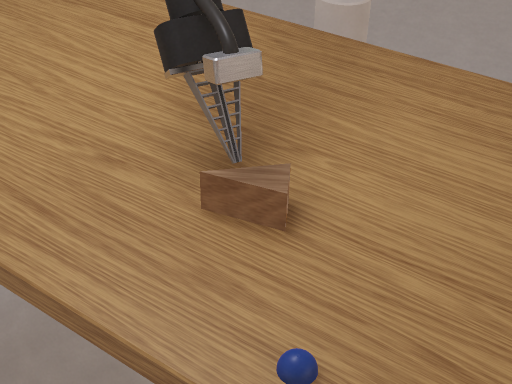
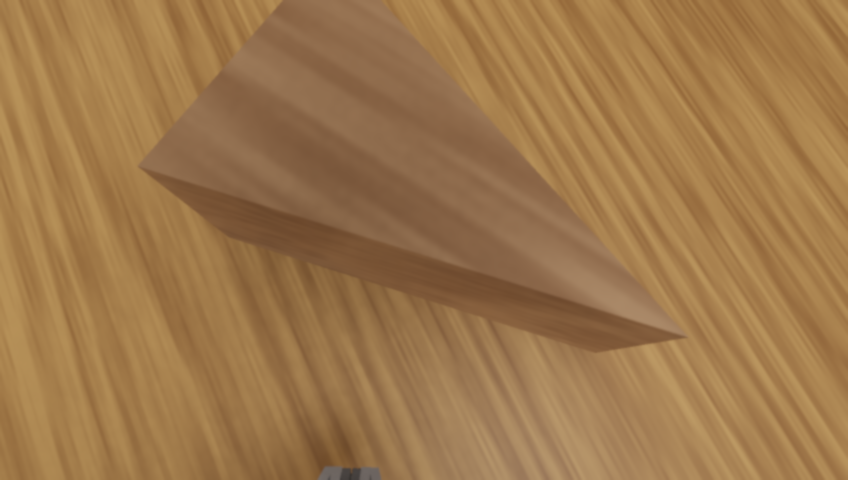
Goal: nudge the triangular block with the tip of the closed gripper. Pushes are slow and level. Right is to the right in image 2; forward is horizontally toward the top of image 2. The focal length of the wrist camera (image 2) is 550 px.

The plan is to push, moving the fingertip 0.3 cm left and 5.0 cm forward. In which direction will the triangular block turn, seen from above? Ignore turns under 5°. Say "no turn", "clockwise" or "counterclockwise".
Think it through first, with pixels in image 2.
The push goes from [352, 477] to [343, 187].
In image 2, it goes mostly up.
The center of mass is at [384, 184]. Projected to the push's height, it's at [383, 176].
The push's line passes left of the center of mass.
Pushing up, left of the center of mass, turns it clockwise.
Answer: clockwise
